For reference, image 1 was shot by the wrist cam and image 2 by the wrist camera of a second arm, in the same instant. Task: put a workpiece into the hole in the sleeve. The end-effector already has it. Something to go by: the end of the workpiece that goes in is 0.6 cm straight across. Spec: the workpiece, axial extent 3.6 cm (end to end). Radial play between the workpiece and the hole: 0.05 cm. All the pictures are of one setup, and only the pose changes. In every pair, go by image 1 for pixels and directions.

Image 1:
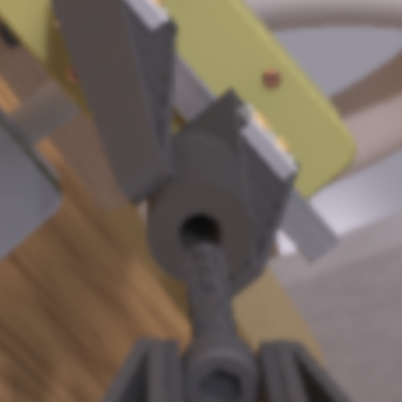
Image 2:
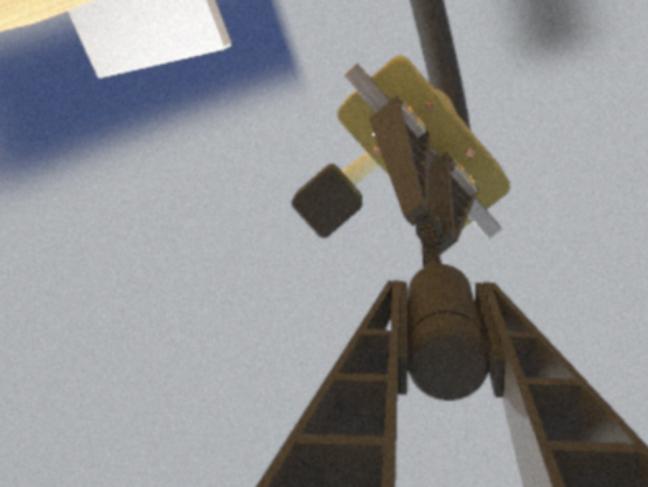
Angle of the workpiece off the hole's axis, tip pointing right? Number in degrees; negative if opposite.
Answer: 0.0

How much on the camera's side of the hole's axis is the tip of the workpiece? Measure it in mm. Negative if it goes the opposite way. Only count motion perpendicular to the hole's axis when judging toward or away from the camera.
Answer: 1.3

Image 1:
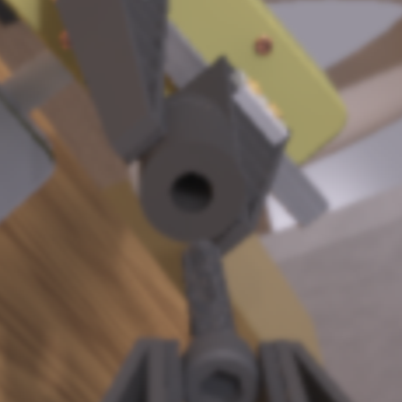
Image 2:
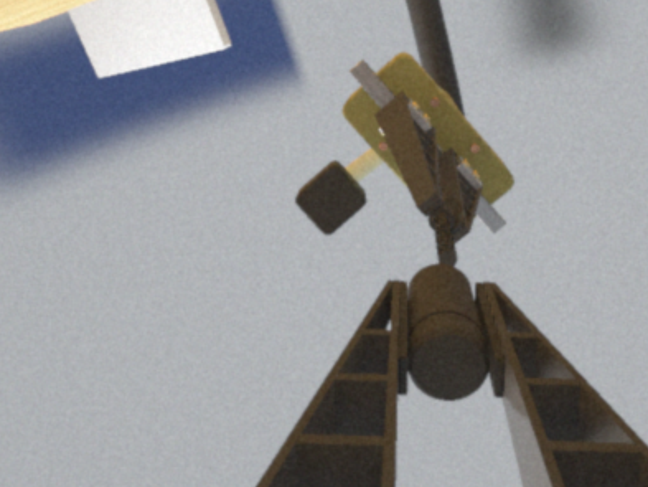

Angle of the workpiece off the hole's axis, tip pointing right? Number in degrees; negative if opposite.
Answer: -0.4

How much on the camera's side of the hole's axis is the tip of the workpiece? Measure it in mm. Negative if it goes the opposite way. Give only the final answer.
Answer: -4.0

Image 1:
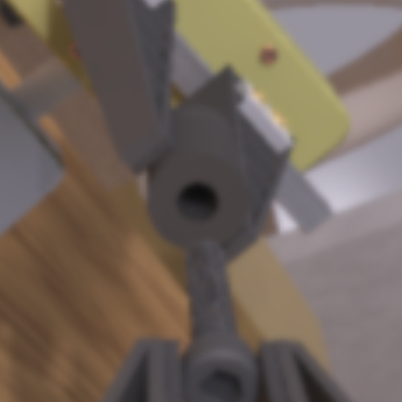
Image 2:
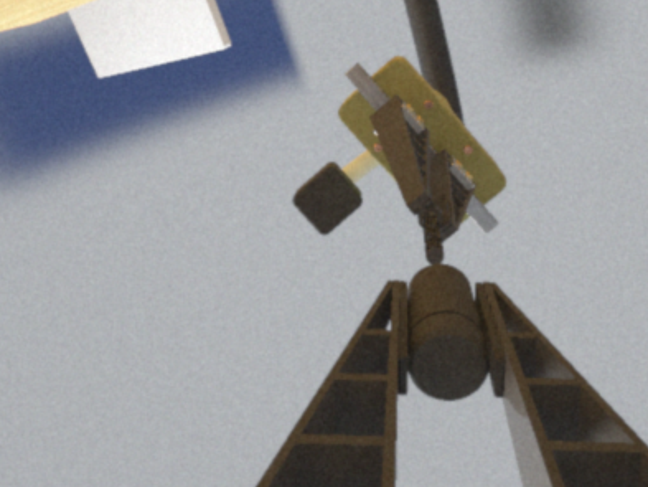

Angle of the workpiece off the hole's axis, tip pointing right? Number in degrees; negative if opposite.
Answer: 0.0

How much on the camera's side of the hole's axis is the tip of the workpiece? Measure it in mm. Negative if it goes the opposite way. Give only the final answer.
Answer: 0.0

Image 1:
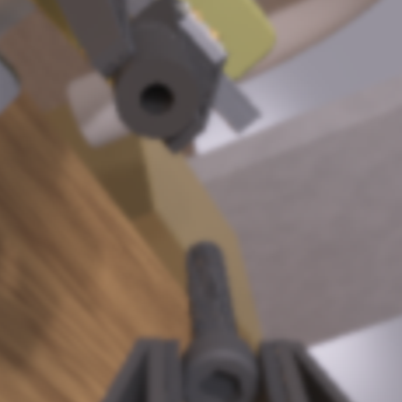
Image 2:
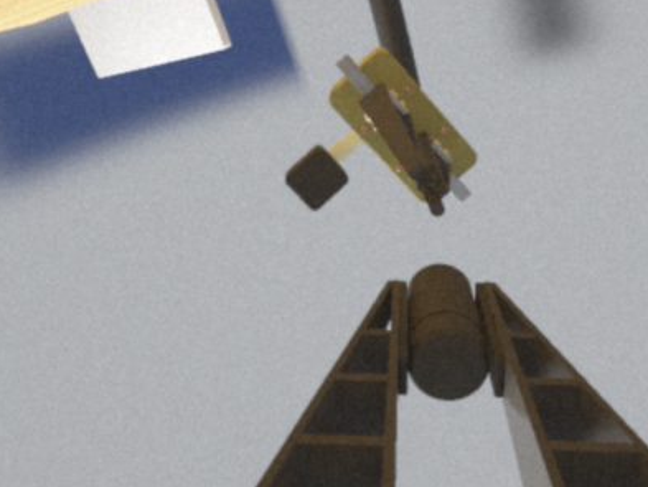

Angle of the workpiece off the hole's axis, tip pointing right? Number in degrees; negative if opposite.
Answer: 3.4

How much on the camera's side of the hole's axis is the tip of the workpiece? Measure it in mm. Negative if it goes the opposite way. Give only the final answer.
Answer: -3.1

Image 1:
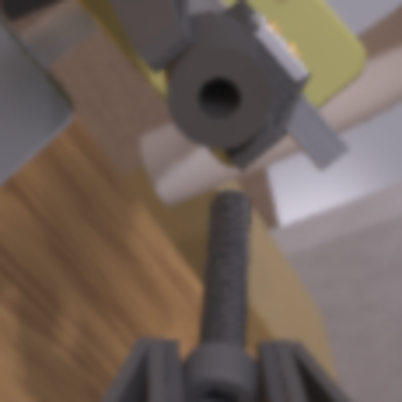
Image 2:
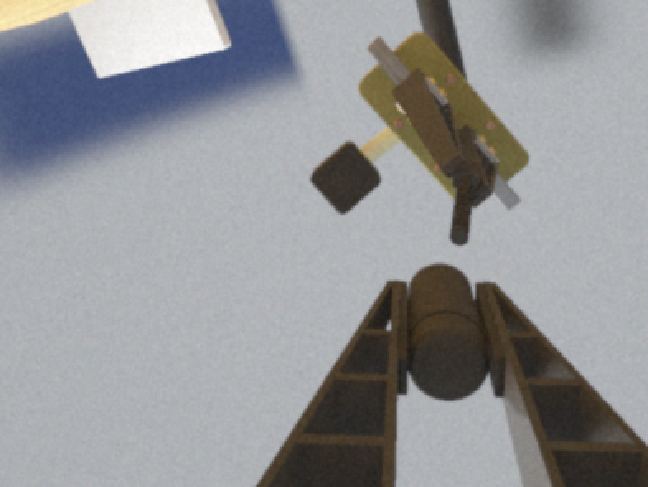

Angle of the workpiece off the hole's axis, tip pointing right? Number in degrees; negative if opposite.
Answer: 9.8

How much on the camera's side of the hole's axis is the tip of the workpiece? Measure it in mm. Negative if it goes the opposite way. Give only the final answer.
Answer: -9.1
